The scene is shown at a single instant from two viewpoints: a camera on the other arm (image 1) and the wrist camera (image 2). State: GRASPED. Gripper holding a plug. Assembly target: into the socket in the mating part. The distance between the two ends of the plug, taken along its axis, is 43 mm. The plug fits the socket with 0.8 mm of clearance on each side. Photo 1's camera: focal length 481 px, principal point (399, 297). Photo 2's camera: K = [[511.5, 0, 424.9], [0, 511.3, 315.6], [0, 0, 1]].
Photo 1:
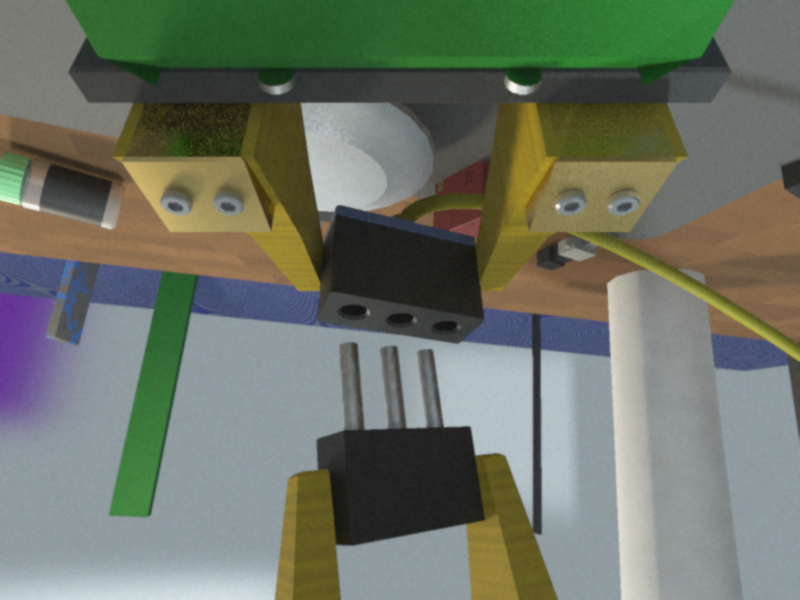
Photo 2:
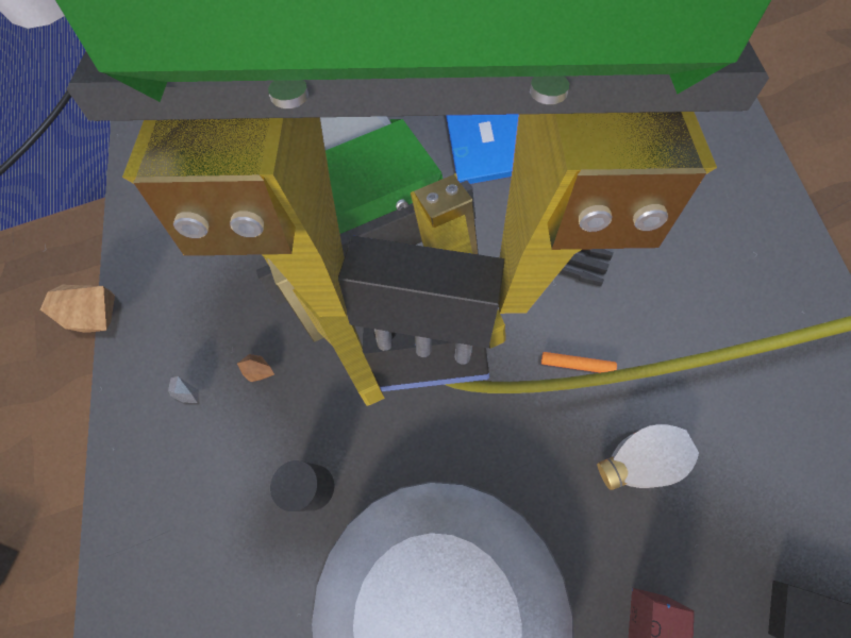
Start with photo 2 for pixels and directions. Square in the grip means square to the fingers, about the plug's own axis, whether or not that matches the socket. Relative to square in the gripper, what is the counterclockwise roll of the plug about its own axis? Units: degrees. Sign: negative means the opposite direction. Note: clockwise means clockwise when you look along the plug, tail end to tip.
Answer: -11.9
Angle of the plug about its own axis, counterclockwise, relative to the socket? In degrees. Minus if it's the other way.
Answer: -13.9
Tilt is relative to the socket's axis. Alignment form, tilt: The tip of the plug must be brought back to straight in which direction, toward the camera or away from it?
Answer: The tip must be brought back 8.6° toward the camera.
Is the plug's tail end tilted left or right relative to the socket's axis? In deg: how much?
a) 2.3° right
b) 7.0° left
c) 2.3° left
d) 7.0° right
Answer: d
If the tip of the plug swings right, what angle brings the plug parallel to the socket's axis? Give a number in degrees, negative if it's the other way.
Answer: 7.0
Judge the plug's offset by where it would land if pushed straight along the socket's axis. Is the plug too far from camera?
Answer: No
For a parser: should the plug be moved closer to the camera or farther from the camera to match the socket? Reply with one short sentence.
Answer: It should be moved farther from the camera.
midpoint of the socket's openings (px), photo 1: (401, 320)
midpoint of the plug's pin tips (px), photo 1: (388, 348)
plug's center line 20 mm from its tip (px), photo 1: (396, 427)
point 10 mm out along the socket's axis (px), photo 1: (401, 358)
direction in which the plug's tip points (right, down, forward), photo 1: [-0.11, -0.93, 0.36]
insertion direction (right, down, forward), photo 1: [-0.01, -0.86, 0.52]
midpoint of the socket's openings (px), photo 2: (422, 327)
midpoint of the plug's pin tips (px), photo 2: (423, 350)
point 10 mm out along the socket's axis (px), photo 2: (416, 308)
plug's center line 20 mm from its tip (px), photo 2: (423, 317)
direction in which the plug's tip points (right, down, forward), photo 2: [0.00, 0.50, 0.87]
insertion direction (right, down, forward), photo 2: [0.16, 0.58, 0.80]
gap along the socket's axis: 0.27 cm
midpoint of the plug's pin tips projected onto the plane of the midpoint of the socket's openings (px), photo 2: (424, 354)
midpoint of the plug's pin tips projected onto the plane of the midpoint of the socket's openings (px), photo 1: (388, 338)
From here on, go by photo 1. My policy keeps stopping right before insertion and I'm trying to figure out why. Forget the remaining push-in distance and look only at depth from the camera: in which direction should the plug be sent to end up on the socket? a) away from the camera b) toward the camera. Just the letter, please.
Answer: b
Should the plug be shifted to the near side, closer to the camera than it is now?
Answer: Yes
